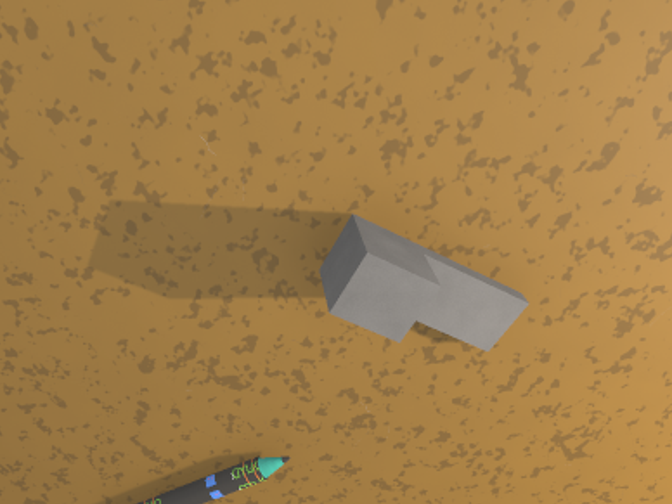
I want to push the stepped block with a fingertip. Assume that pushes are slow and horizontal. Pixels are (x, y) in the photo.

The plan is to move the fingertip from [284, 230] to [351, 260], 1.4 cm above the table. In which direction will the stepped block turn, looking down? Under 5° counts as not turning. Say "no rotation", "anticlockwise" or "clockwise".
no rotation

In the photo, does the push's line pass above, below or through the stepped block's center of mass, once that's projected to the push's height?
Through it

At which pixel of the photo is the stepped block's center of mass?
[400, 284]

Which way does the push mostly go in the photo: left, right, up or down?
right
